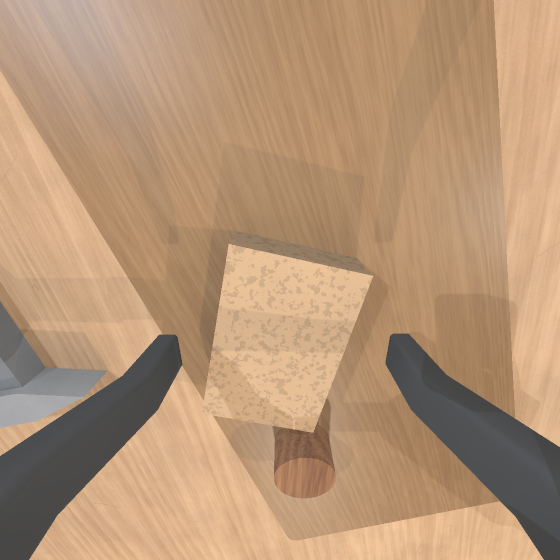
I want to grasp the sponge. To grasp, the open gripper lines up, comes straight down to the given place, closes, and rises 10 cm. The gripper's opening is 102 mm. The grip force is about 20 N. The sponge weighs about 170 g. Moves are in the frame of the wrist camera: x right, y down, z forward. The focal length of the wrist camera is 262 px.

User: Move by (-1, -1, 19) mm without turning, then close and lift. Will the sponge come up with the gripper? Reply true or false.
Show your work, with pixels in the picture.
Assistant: Open fingertips: (191, 340) and (372, 339)
Their height above the table: 21 mm
Way in: clear.
The fingers overlap it by 9 mm from their tips.
Width at the pads: 74 mm
Once gripped, the pads press on it about 15° from head-on.
Weight: about 170 g
Center of mass: (277, 337), 2 mm horizontally from the middle of where it's gripped
The pads can hold that.
Answer: true
